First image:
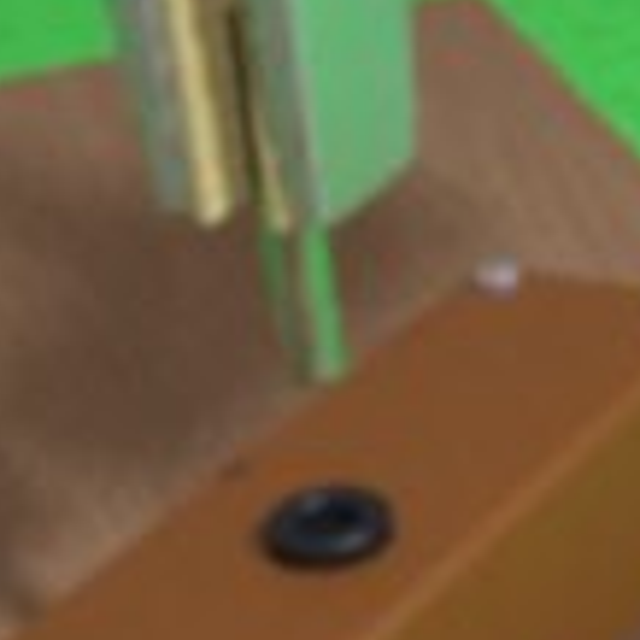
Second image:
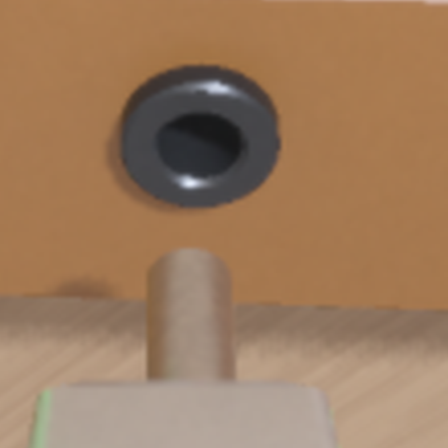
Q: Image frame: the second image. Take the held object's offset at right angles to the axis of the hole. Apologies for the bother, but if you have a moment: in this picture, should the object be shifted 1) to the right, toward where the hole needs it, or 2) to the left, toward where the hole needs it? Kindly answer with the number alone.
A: 1
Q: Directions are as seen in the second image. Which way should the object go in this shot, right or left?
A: It should go right.
